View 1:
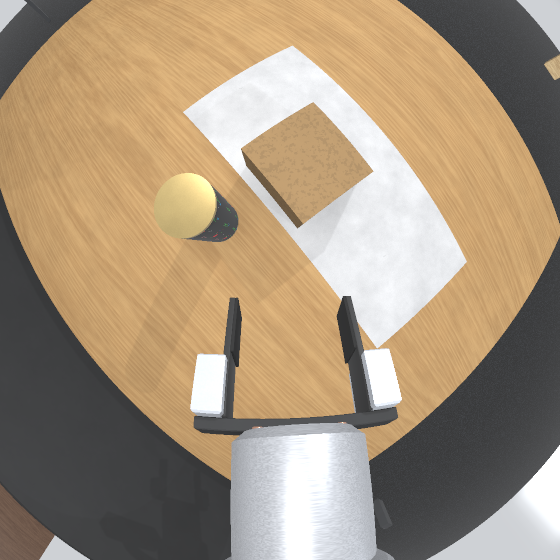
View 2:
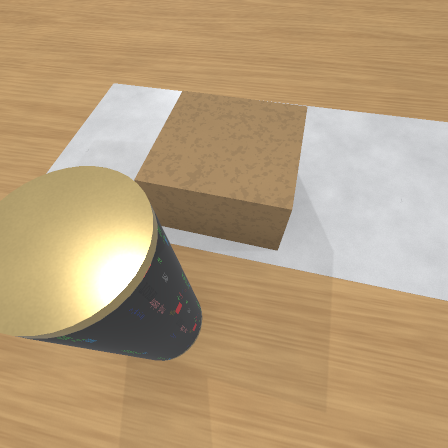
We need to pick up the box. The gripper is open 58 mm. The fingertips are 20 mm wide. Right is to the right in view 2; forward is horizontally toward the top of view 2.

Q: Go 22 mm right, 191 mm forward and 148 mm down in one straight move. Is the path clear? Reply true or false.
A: false
